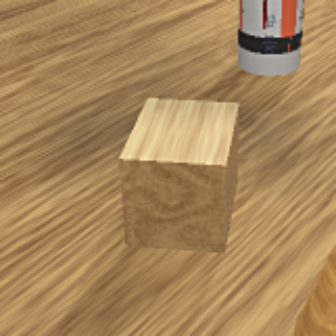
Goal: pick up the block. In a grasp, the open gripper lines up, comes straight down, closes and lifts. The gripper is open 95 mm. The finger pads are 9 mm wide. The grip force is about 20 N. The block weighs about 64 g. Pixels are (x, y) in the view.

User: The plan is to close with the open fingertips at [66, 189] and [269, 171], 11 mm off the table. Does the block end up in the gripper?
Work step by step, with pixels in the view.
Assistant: Way in: clear.
The fingers overlap it by 32 mm from their tips.
Width at the pads: 45 mm
Once gripped, the pads press on it about 10° from head-on.
Weight: about 64 g
Center of mass: [184, 171], 11 mm horizontally from the middle of where it's gripped
The pads can hold that.
Answer: Yes.
